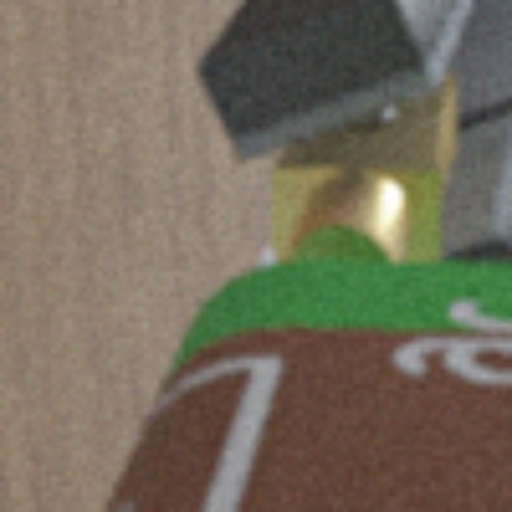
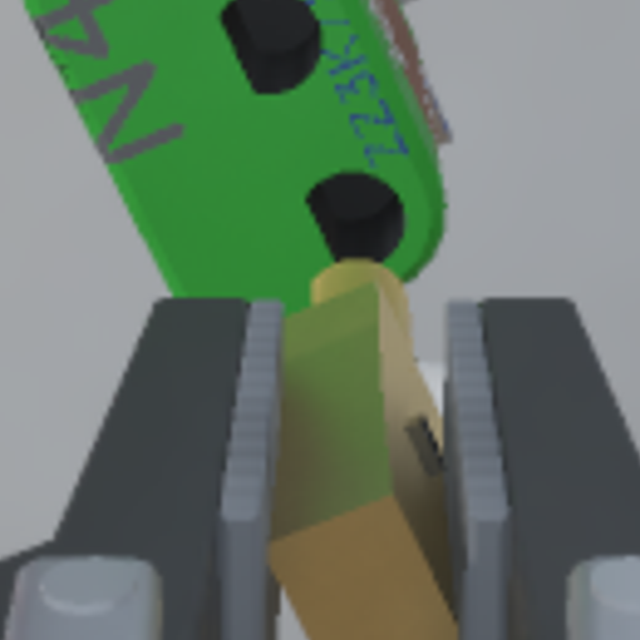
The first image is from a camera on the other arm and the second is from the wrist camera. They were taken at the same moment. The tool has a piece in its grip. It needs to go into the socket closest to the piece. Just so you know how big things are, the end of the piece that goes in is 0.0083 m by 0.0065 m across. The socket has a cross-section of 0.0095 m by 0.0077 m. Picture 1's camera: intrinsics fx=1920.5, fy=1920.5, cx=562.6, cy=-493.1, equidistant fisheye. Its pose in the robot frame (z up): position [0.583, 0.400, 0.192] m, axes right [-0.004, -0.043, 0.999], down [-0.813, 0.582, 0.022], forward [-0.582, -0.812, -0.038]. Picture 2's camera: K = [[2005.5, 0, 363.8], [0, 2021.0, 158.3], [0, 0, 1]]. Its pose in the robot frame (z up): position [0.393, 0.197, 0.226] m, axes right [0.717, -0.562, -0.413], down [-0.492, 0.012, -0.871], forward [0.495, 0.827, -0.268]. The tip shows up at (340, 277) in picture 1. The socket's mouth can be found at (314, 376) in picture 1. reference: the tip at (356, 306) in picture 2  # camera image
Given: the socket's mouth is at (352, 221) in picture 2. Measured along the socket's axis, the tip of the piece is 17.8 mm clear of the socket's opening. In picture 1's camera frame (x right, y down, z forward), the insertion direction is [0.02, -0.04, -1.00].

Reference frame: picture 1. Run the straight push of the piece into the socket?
Yes. It's lined up and straight, so guide it straight in.
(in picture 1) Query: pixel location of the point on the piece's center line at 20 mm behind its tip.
(363, 191)
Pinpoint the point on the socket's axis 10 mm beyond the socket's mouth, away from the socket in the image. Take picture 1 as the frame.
(330, 318)
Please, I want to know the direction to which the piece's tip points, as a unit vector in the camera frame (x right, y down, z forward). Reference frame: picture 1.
[0.02, -0.04, -1.00]
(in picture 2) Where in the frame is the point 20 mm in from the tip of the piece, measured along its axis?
(362, 424)
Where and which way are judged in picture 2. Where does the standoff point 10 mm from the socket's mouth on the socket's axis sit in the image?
(354, 266)
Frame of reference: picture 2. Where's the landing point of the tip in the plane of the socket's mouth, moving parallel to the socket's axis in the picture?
(352, 222)
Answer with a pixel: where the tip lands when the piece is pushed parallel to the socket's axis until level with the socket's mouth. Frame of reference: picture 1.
(314, 375)
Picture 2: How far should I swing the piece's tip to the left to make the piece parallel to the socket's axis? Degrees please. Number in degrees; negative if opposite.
0.0
